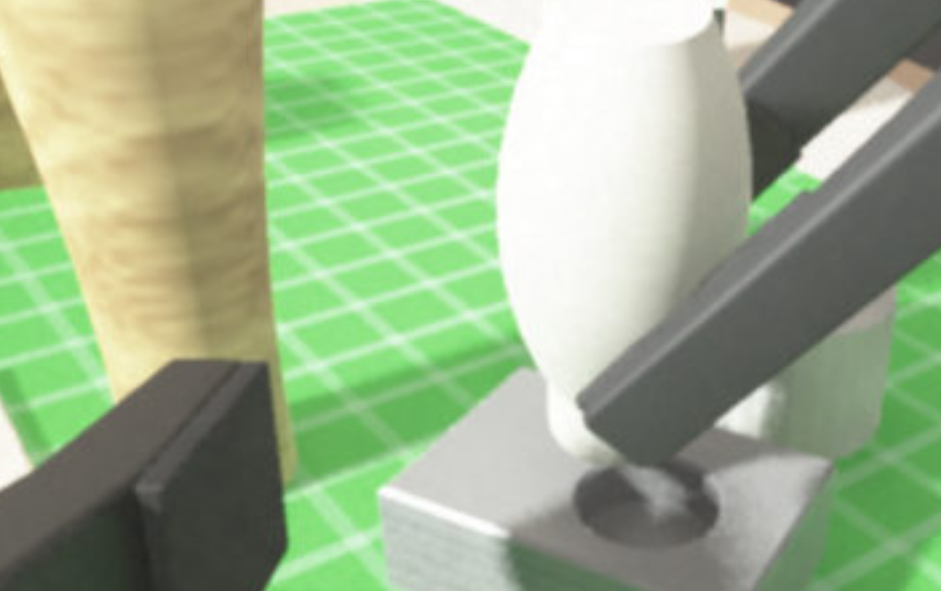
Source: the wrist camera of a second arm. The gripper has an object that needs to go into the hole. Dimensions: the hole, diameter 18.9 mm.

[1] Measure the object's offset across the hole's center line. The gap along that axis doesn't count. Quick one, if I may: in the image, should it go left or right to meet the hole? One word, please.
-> right

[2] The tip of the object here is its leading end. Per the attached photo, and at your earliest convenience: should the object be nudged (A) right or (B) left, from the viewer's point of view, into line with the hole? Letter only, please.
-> A

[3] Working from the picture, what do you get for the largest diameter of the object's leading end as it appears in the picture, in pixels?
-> 119

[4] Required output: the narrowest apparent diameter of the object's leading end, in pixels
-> 86

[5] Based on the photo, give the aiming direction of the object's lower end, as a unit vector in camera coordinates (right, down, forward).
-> [-0.07, 0.72, 0.69]

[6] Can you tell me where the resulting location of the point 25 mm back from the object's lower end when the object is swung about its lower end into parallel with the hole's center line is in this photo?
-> (615, 253)

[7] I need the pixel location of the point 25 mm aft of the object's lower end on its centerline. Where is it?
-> (620, 277)

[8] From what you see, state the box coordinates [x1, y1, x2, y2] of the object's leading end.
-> [553, 379, 671, 465]

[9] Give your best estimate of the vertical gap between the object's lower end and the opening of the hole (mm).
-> 7

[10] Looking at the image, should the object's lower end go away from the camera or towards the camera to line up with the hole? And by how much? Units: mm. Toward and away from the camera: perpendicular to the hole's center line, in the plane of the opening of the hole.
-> 7 mm towards

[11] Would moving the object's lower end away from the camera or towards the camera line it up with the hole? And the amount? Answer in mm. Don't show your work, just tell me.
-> 7 mm towards

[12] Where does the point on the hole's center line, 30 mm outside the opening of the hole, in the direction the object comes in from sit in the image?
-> (657, 298)

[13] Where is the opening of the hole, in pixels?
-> (649, 498)

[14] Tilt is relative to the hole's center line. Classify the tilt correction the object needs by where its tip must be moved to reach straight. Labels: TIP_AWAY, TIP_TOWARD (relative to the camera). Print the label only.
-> TIP_TOWARD

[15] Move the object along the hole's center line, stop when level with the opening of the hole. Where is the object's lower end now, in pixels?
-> (611, 465)

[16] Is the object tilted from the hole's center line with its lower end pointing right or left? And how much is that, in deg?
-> 2° left

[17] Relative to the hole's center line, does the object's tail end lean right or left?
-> right

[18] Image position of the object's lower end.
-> (612, 421)

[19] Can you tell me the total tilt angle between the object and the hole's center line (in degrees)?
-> 12
